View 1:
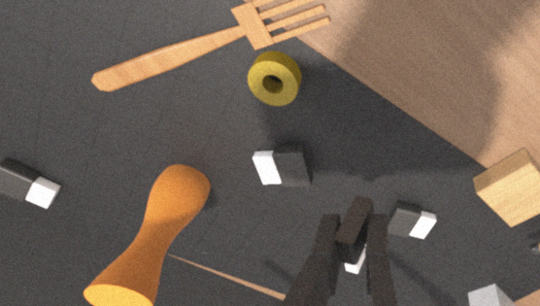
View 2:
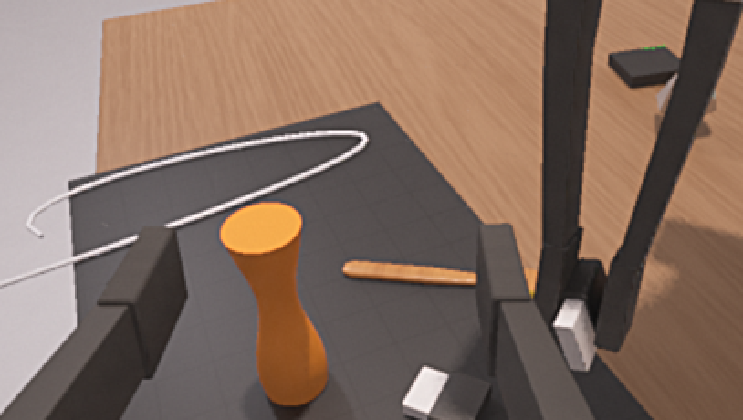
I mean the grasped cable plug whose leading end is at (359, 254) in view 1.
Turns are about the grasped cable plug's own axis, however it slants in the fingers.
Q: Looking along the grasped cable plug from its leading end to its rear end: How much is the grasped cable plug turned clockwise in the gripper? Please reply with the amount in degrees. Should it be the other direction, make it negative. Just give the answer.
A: -18.0
